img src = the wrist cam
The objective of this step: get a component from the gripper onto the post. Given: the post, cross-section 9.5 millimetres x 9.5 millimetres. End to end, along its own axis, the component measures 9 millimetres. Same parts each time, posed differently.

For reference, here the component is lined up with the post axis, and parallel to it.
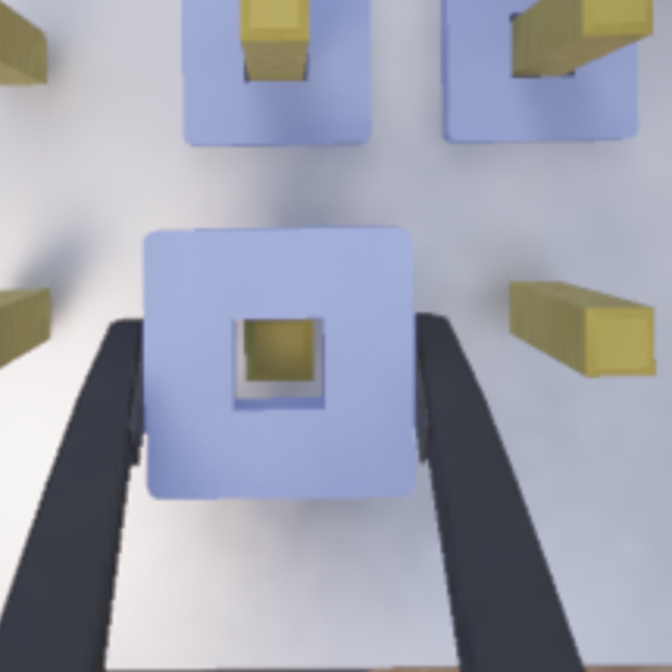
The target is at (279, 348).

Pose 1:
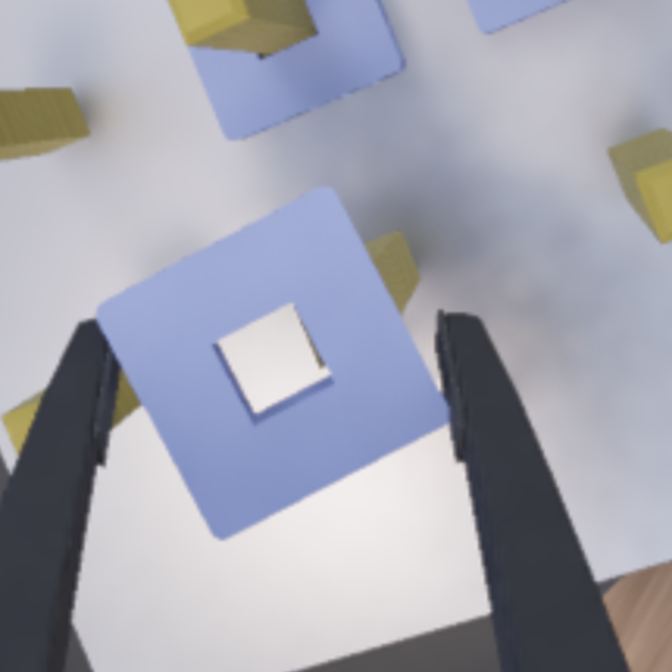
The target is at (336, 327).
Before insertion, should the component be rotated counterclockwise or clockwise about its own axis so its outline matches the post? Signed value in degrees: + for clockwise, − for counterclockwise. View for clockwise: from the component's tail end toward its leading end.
5
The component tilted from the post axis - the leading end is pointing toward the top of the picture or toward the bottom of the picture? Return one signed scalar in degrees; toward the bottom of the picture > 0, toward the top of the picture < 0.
6
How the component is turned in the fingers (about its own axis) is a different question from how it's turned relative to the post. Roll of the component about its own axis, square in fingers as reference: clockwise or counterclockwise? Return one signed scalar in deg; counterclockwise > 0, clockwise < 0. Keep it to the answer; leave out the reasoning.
27
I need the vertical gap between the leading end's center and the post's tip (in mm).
4.0 mm

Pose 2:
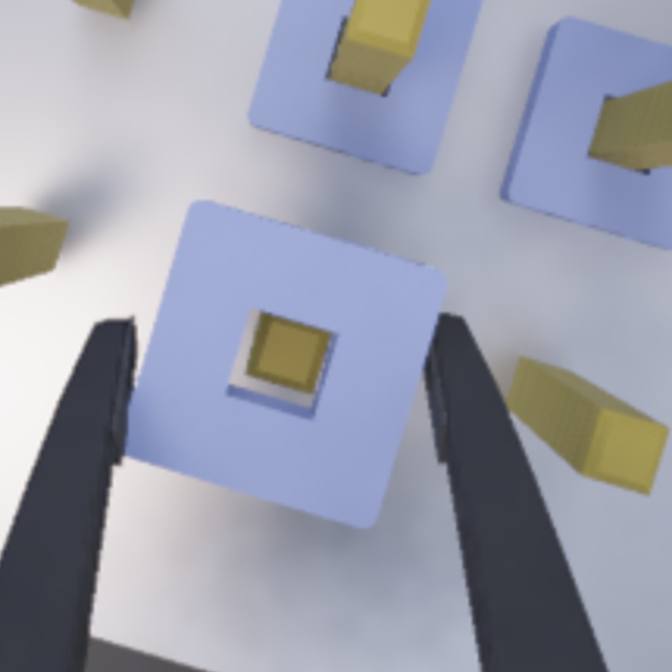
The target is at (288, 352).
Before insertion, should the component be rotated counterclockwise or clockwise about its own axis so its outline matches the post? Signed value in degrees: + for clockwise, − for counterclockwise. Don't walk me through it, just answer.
0
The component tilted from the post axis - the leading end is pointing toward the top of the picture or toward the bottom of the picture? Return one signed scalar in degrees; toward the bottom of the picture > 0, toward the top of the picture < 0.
0
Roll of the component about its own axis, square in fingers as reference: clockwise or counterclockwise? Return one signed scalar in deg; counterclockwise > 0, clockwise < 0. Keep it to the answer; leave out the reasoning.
-17
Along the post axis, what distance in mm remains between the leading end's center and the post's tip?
Hard to tell from nearly end-on: probably 0 to 9 mm. A side view would help.

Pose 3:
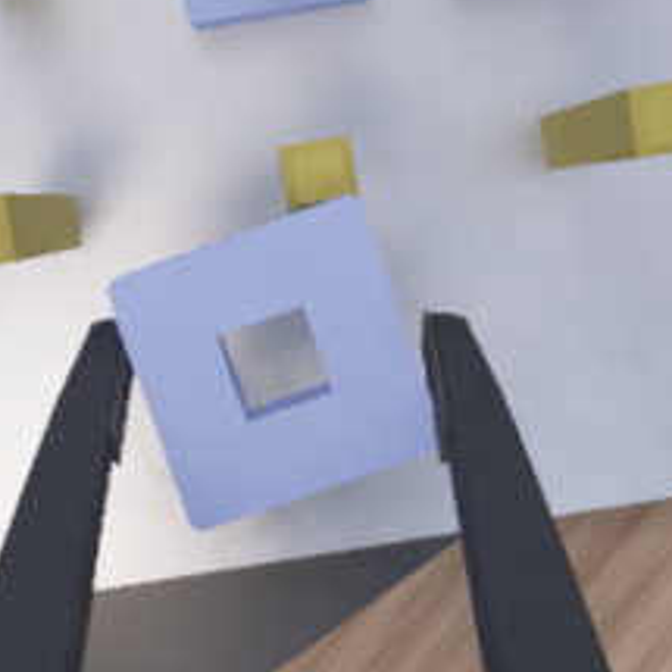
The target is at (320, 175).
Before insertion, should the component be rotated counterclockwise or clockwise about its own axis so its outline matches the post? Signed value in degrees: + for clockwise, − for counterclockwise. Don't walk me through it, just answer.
10
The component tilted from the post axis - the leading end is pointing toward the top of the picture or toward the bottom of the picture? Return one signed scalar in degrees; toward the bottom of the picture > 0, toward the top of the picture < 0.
0
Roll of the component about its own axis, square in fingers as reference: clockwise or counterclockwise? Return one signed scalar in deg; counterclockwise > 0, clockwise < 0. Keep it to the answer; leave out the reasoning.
19
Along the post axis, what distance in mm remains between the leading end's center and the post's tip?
Hard to tell from nearly end-on: probably 0 to 10 mm. A side view would help.

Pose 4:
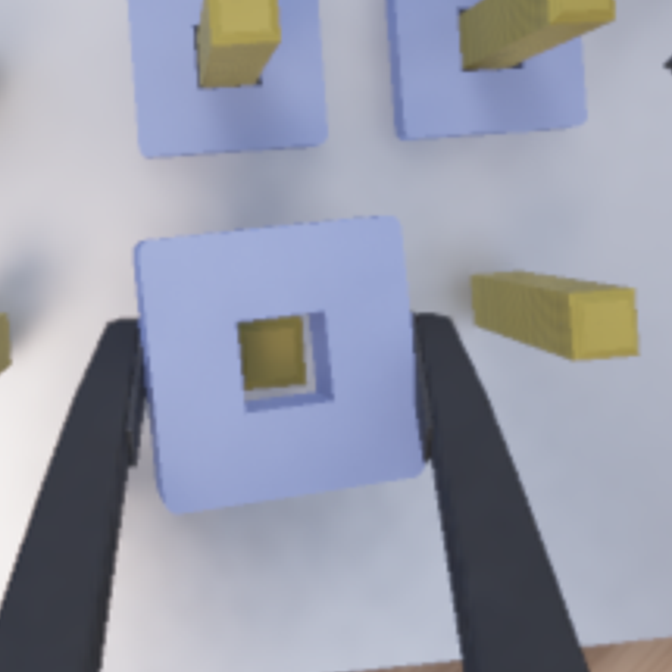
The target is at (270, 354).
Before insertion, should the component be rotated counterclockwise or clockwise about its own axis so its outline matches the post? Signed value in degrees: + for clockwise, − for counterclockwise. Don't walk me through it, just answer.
2
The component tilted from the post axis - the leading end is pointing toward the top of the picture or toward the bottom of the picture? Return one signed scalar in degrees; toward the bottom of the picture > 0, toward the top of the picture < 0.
1
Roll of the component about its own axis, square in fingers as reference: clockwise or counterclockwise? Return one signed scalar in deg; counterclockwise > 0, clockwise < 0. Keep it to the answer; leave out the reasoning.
5
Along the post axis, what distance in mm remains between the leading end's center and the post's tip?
Hard to tell from nearly end-on: probably 0 to 12 mm. A side view would help.
